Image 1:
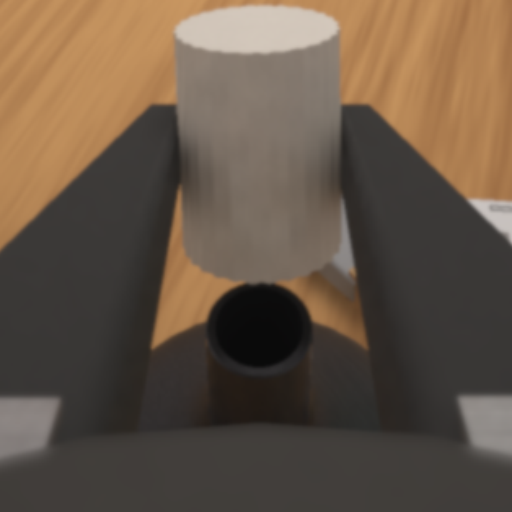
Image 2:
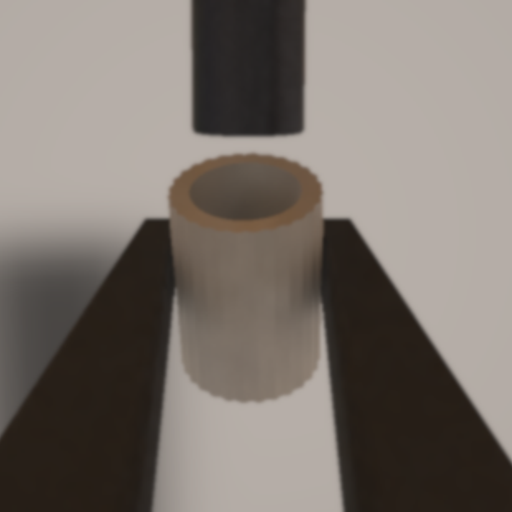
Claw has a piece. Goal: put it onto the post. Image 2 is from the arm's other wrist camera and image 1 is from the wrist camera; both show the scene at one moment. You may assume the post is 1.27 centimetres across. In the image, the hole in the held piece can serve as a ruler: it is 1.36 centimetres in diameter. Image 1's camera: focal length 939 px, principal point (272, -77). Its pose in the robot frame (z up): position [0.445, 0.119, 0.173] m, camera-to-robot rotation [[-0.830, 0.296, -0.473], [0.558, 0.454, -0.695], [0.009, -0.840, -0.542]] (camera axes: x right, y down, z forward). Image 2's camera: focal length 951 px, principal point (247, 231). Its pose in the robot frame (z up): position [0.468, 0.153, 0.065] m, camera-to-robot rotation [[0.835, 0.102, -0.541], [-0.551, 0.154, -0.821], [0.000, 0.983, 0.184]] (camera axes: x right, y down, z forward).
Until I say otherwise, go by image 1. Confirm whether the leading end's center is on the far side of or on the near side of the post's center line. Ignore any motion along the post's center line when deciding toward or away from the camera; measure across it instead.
far side
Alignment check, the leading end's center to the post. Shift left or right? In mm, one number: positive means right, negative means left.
-0.3
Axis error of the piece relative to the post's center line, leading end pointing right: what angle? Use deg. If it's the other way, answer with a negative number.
2
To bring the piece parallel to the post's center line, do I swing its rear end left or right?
right
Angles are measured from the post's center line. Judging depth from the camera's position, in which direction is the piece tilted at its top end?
Away from the camera's position
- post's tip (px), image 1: (259, 326)
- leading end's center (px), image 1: (262, 239)
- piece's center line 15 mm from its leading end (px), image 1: (259, 119)
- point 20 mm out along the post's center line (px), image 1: (259, 210)
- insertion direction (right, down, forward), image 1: [-0.01, 0.84, 0.54]
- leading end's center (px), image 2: (245, 190)
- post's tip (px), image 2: (248, 132)
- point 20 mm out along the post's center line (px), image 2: (248, 304)
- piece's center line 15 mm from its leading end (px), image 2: (248, 289)
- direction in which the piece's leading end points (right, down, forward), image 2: [-0.03, -0.84, -0.55]
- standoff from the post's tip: 7.5 mm
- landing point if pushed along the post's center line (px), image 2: (245, 128)
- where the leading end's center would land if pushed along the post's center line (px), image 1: (262, 279)
